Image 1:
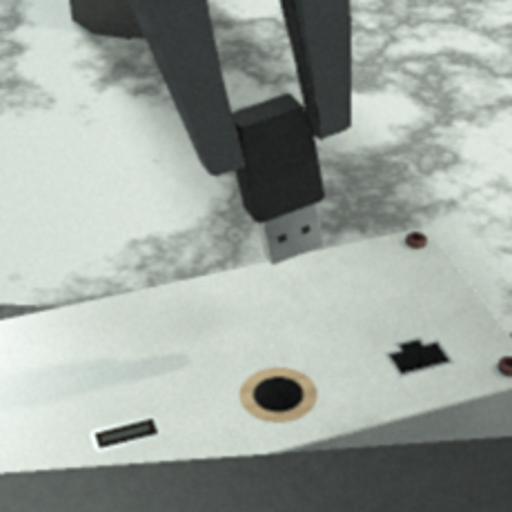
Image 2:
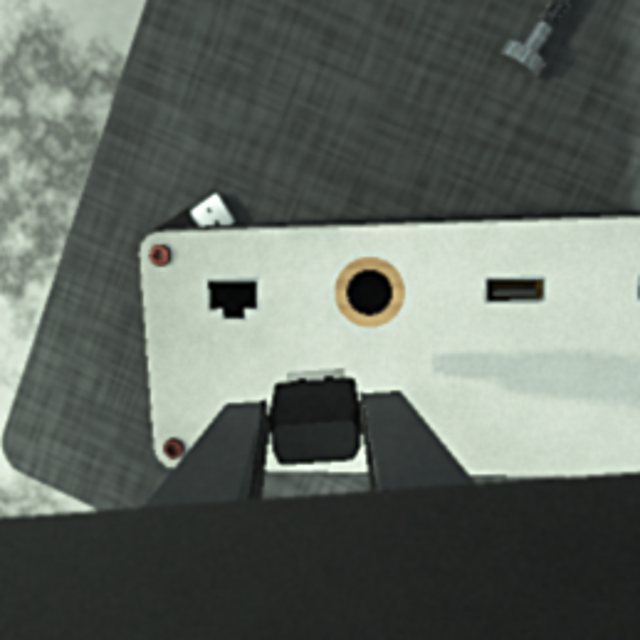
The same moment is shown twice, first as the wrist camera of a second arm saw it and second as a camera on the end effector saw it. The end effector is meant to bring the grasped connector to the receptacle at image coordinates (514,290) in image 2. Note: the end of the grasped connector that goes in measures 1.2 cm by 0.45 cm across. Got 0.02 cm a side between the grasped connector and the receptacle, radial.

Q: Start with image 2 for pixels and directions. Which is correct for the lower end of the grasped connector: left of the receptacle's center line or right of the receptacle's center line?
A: Left
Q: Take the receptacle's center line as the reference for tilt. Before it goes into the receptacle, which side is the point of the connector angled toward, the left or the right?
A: It's angled toward the left.
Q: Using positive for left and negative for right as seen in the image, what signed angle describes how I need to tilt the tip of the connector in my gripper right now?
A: -9°
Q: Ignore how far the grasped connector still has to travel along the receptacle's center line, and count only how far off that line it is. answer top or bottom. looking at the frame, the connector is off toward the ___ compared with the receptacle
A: bottom
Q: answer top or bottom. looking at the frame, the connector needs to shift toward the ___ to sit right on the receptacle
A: top
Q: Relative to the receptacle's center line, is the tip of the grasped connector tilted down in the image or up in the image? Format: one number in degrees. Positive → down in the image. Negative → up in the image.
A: -6
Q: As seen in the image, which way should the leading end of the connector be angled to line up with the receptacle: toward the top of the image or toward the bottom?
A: bottom
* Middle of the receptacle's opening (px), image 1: (126, 433)
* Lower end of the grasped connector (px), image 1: (294, 251)
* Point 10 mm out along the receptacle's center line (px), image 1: (122, 398)
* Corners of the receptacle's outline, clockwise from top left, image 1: (93, 433), (152, 417), (159, 434), (98, 449)
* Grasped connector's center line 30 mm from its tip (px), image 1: (269, 126)
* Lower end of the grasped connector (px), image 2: (316, 380)
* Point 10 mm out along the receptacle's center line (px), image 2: (519, 294)
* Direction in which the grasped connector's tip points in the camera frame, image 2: [0.01, -0.29, 0.96]
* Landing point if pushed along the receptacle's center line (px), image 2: (332, 359)
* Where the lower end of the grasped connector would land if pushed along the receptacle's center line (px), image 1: (293, 337)
